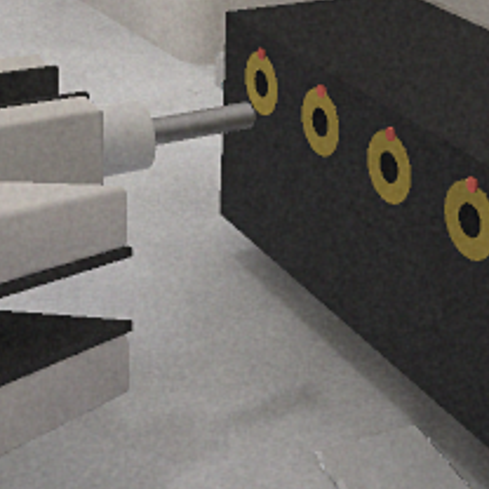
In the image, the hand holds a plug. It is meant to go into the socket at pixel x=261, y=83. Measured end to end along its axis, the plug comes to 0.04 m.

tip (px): [251, 114]
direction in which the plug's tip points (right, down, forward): [0.82, -0.12, 0.56]
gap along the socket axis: 10 mm
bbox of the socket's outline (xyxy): [254, 69, 268, 97]
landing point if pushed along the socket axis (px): [308, 104]
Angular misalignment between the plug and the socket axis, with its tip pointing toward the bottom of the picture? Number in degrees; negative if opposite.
0
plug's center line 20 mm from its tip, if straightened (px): [127, 136]
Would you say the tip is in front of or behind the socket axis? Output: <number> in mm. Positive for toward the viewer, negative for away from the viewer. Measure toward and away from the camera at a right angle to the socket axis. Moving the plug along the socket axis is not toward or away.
14
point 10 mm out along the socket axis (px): [207, 92]
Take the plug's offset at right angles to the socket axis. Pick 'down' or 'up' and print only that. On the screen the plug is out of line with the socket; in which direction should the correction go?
up
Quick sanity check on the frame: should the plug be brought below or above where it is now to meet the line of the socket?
Above
